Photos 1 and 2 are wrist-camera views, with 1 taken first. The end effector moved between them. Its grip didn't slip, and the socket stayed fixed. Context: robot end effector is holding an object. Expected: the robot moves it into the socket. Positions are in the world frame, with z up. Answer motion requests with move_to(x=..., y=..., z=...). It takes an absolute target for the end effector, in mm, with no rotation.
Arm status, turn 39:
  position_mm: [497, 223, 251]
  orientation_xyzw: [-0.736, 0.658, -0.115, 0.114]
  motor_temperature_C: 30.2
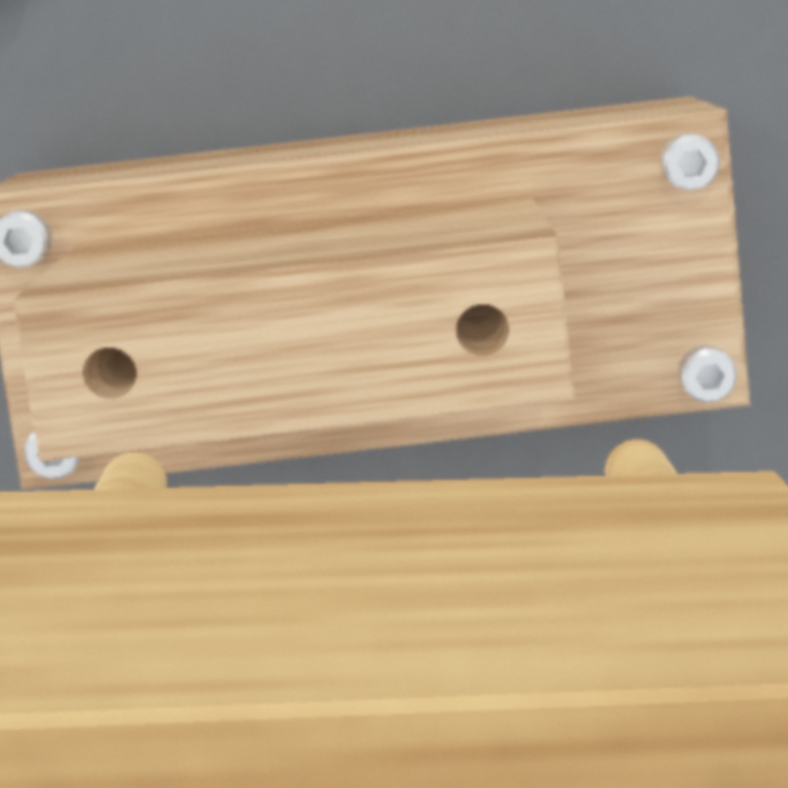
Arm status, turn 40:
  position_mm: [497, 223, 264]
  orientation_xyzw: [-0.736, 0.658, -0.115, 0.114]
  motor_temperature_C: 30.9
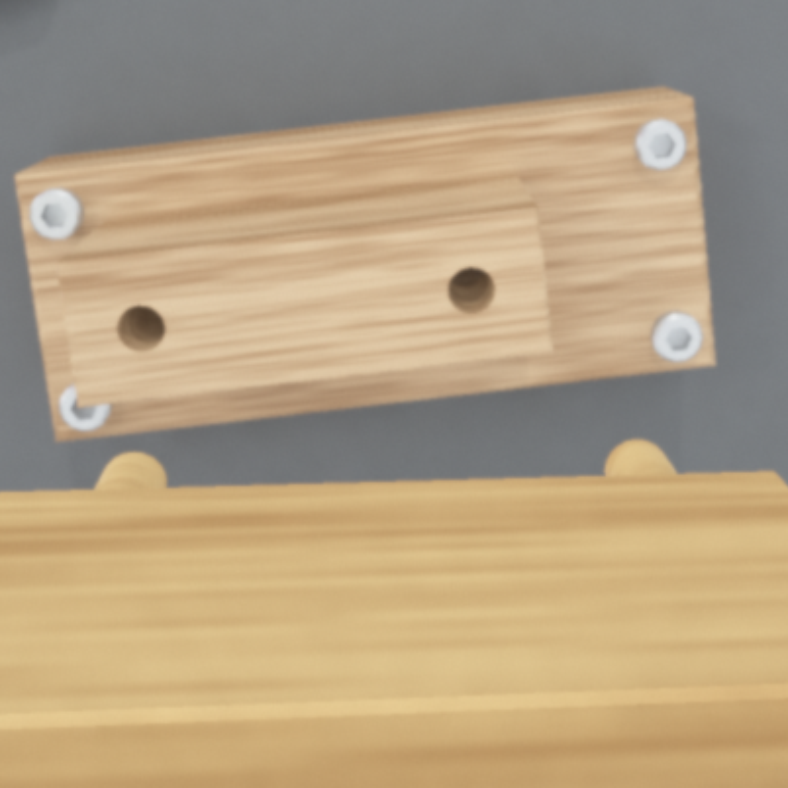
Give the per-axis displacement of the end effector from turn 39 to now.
[0, 0, 13]
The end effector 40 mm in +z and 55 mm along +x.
move_to(x=552, y=223, z=304)
